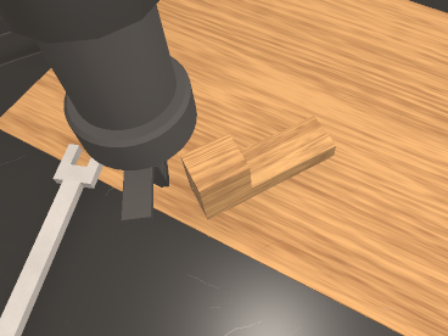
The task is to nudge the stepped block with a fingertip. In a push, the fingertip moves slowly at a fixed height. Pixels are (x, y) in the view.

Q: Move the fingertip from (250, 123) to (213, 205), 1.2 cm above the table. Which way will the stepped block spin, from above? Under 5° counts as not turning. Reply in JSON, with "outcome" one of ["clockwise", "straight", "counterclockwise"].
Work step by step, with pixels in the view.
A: In the view, it goes mostly down.
The center of mass is at (246, 167).
The push's line passes left of the center of mass.
Pushing down, left of the center of mass, turns it counterclockwise.
Answer: {"outcome": "counterclockwise"}
